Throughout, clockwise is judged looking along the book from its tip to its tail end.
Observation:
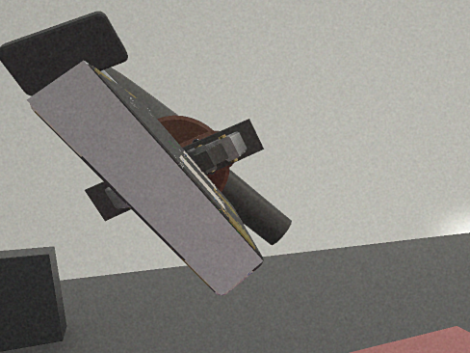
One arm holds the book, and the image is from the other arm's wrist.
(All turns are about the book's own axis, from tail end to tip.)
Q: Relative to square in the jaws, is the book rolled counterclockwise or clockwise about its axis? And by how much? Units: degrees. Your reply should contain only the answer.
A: counterclockwise, 13°
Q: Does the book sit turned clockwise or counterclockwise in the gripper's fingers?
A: counterclockwise
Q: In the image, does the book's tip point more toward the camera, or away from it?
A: toward
